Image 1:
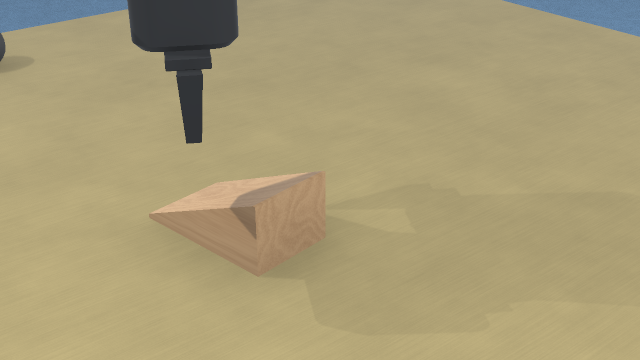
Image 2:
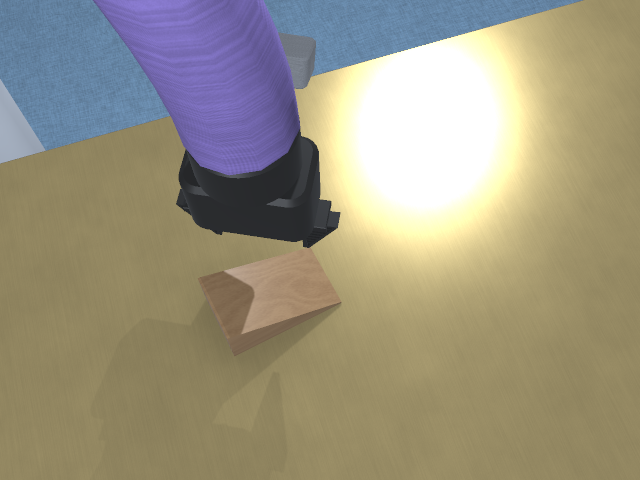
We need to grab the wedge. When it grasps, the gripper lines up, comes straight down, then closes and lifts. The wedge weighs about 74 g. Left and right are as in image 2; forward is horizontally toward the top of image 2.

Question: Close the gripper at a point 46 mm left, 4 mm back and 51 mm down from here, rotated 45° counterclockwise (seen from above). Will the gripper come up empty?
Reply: Yes
